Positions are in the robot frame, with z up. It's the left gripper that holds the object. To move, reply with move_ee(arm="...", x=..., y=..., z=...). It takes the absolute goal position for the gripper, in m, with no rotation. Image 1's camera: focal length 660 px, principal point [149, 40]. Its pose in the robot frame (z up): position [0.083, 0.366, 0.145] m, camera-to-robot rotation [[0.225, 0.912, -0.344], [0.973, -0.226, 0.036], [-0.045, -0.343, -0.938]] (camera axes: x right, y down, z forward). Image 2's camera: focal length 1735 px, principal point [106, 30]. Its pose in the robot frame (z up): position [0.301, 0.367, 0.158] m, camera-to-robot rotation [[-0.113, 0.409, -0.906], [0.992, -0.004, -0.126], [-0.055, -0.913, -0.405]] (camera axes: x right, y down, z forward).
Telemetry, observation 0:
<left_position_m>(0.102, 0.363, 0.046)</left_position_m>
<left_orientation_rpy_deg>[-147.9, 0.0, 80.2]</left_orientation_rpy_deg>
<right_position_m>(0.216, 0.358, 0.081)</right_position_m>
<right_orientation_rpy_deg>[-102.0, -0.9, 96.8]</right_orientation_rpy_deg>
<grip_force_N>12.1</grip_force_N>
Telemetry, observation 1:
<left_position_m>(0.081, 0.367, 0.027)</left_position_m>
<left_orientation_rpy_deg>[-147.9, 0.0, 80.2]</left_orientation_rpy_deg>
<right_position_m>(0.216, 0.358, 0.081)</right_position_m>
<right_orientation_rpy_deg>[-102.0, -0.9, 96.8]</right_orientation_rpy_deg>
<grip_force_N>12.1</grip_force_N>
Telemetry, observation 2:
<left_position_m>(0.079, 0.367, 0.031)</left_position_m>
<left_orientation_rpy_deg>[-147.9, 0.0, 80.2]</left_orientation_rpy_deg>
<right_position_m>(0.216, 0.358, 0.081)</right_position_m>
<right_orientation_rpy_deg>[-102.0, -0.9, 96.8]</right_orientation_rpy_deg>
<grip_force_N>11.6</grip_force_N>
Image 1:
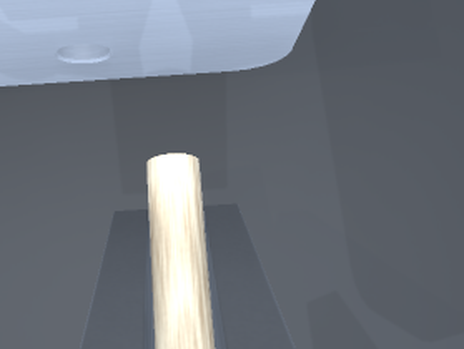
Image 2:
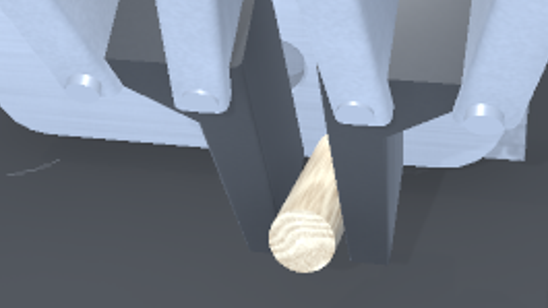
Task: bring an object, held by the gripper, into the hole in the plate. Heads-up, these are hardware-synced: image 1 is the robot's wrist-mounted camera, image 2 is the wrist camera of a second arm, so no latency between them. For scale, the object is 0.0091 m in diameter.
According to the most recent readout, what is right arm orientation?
[-102.0, -0.9, 96.8]
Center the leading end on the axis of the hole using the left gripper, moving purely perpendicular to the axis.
move_ee(arm="left", x=0.077, y=0.353, z=0.036)
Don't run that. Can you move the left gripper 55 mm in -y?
move_ee(arm="left", x=0.079, y=0.312, z=0.031)
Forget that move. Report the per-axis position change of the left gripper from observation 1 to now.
(-0.002, 0.000, 0.004)
